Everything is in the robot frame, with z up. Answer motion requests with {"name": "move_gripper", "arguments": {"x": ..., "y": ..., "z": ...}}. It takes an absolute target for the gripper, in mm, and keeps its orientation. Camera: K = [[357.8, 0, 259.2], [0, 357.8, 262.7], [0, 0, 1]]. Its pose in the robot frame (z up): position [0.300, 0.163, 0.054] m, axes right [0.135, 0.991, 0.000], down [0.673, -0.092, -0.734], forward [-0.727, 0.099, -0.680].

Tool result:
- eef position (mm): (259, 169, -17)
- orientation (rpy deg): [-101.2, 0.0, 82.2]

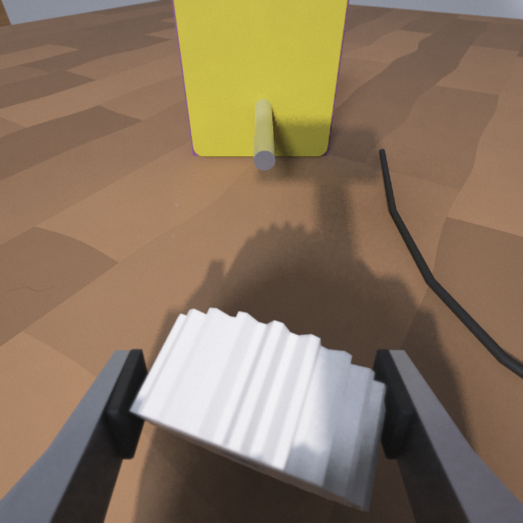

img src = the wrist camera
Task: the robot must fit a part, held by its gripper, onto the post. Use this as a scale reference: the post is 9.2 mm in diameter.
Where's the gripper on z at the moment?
-17
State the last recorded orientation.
[-101.2, 0.0, 82.2]
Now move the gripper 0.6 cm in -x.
{"name": "move_gripper", "arguments": {"x": 253, "y": 169, "z": -17}}
